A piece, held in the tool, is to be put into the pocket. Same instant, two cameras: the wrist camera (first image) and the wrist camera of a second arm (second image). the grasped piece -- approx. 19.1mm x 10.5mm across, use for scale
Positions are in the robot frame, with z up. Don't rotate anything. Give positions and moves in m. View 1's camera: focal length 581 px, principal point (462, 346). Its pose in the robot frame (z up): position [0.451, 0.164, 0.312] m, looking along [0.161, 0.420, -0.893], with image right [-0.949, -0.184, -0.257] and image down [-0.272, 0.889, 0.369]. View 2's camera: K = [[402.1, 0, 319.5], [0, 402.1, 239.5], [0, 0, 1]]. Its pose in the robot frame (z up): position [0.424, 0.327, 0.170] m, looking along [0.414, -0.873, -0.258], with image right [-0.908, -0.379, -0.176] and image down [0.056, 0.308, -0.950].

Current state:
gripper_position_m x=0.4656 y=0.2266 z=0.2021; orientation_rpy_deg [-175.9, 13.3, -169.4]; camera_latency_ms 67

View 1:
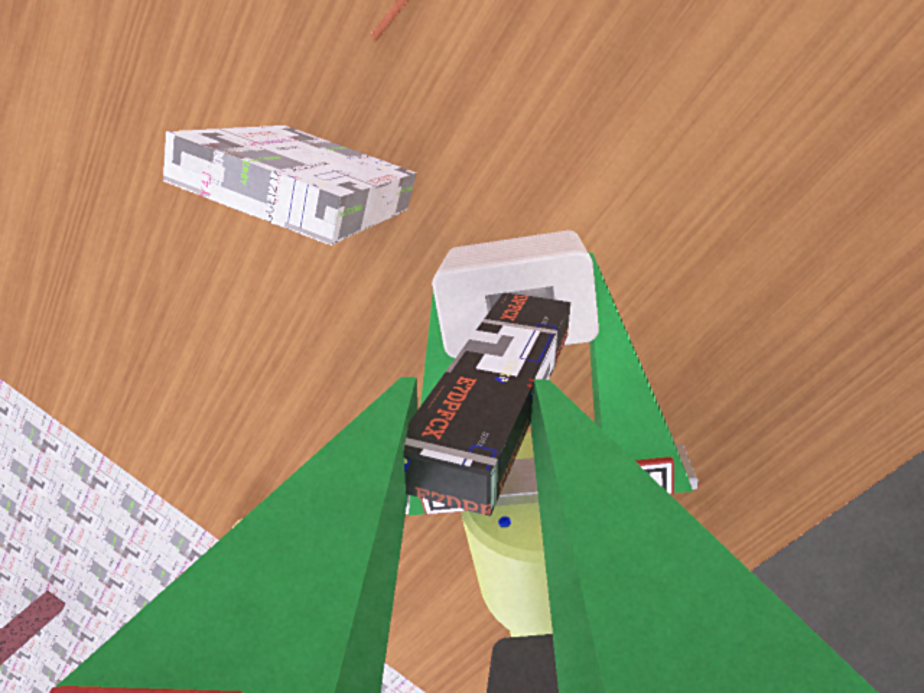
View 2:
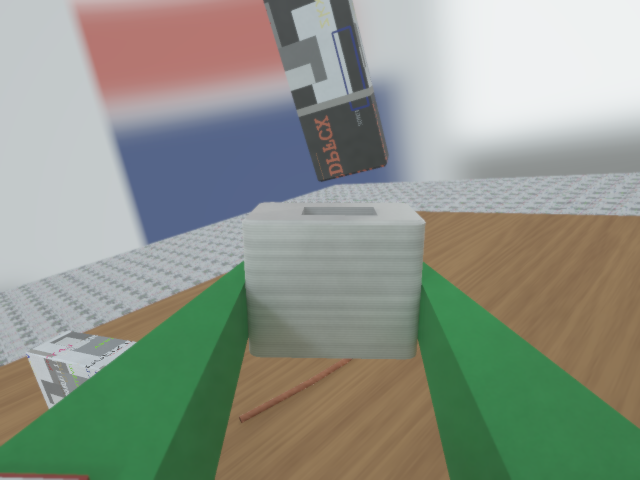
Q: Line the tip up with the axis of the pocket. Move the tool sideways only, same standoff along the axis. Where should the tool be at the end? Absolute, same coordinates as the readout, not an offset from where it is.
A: x=0.4689 y=0.2298 z=0.2028
